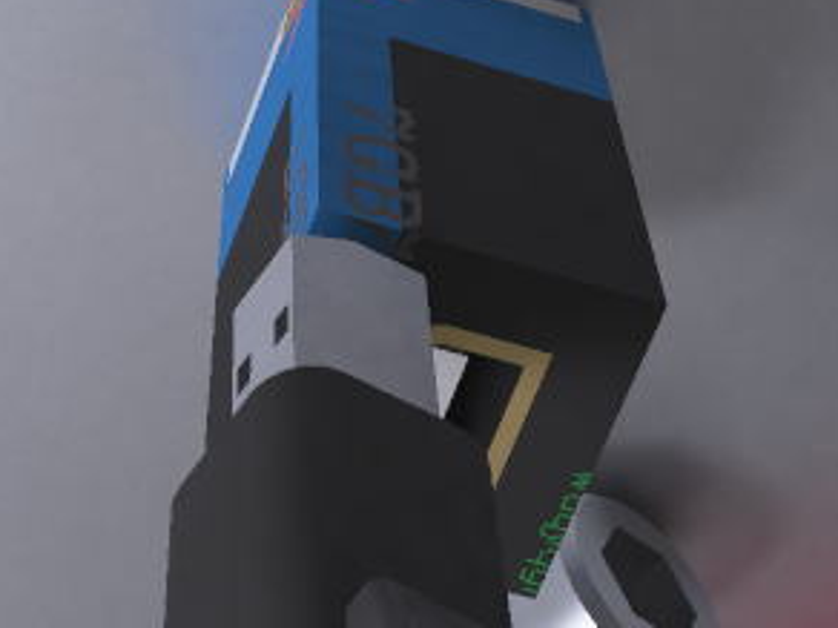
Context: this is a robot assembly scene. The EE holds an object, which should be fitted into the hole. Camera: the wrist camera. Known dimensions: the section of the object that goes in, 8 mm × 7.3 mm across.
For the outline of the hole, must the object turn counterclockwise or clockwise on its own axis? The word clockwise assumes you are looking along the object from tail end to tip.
Counterclockwise

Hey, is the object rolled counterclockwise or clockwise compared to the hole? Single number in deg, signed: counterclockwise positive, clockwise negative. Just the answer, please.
-13.4
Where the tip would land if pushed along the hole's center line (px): (323, 278)
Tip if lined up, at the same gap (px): (432, 431)

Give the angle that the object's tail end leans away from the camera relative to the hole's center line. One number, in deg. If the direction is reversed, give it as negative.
3.5

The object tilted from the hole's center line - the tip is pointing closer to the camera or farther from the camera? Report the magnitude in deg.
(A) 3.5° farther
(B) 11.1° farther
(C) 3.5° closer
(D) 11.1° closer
C
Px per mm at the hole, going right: 18.6
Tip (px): (323, 298)
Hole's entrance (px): (430, 409)
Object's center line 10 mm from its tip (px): (328, 449)

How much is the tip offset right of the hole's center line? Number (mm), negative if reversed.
-5.4

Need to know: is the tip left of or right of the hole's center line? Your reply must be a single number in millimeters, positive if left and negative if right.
5.4

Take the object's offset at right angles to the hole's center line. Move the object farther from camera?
Yes

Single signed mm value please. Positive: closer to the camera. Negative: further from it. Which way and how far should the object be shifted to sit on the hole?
-8.6
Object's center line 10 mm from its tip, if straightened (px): (324, 438)
